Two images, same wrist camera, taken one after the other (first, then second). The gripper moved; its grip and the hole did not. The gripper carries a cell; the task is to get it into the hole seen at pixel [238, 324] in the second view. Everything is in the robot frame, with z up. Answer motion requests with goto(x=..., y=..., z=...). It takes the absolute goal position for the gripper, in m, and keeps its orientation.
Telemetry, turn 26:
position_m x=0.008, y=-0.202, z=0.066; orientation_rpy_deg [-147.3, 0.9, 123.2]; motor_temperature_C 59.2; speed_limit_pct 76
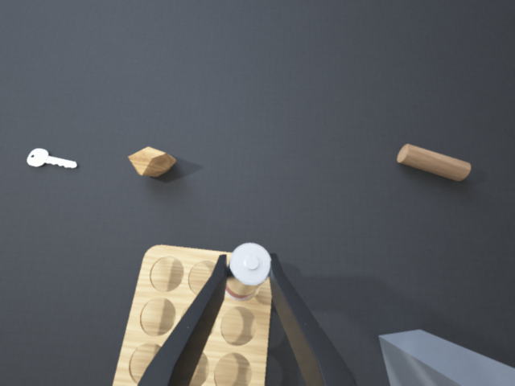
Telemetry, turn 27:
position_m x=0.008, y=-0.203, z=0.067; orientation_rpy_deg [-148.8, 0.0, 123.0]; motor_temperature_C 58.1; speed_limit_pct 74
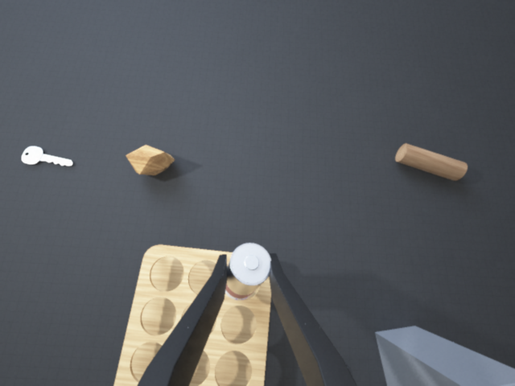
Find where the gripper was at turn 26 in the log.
x=0.008, y=-0.202, z=0.066
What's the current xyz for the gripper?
x=0.008, y=-0.203, z=0.067
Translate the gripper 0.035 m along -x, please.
goto(x=-0.027, y=-0.203, z=0.067)
